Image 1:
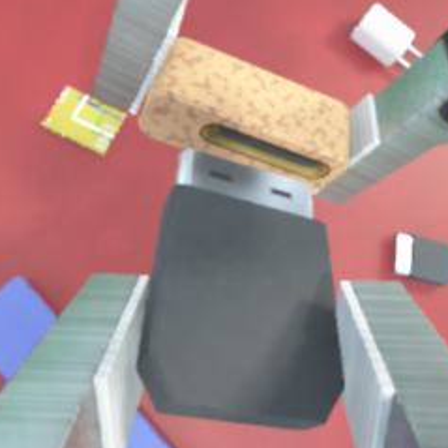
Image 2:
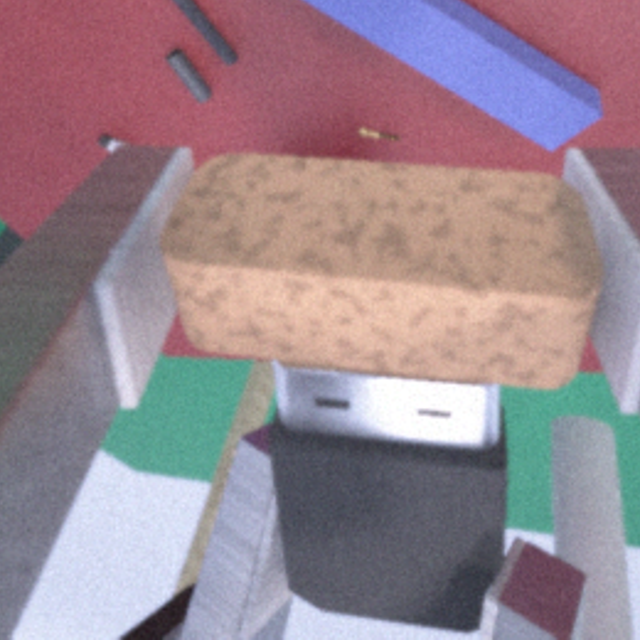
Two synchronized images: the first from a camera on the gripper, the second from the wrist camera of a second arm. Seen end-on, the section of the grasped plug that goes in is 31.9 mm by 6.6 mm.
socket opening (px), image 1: (266, 152)
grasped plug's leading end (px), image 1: (245, 174)
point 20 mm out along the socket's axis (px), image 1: (256, 228)
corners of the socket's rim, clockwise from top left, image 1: (208, 121), (333, 167), (317, 180), (199, 138)
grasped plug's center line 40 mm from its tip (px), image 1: (243, 354)
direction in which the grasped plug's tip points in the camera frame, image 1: [0.04, -0.78, 0.62]
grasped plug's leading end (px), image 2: (384, 357)
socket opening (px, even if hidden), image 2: (417, 321)
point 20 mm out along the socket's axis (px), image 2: (414, 405)
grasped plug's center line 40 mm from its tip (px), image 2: (393, 551)
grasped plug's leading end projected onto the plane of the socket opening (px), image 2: (383, 320)
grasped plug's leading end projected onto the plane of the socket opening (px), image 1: (250, 145)

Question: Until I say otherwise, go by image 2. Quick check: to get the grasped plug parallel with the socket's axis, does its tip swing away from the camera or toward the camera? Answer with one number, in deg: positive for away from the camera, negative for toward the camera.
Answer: -11

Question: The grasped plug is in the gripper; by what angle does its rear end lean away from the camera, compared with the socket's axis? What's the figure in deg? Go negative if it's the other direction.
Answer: -11

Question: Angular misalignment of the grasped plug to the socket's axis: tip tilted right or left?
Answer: left

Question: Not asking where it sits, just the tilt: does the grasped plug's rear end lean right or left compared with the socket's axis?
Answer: right

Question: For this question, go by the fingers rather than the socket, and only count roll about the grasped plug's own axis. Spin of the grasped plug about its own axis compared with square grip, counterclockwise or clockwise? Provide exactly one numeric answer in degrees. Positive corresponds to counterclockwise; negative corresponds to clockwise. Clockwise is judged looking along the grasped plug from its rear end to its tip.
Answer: -23
